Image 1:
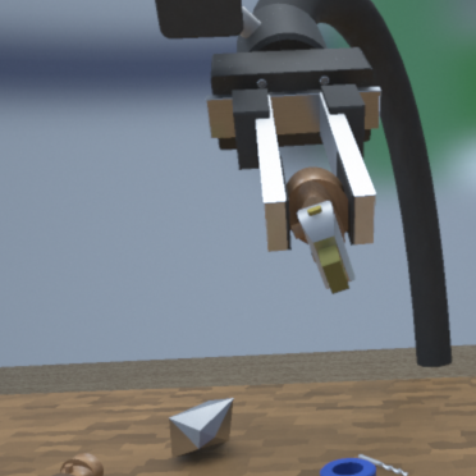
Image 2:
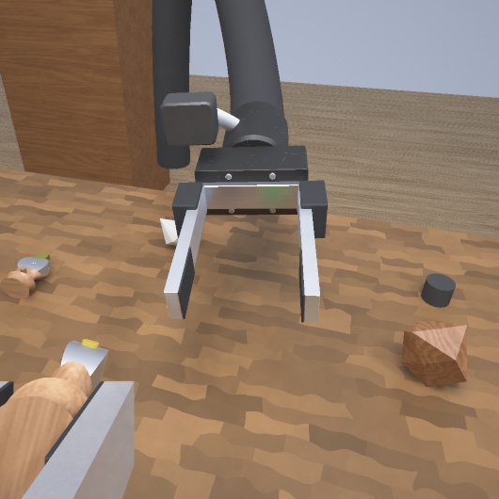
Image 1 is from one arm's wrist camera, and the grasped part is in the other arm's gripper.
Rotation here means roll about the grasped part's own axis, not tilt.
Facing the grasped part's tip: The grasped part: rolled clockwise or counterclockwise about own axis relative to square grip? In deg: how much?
Counterclockwise, 16 degrees

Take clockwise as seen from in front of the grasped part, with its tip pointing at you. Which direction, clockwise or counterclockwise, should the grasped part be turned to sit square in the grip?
Clockwise

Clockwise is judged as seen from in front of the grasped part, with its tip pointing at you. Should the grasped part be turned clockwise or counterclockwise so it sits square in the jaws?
Clockwise

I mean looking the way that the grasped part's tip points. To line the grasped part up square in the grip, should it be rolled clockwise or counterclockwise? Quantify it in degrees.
Counterclockwise, 16 degrees

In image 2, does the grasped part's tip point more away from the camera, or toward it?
Away
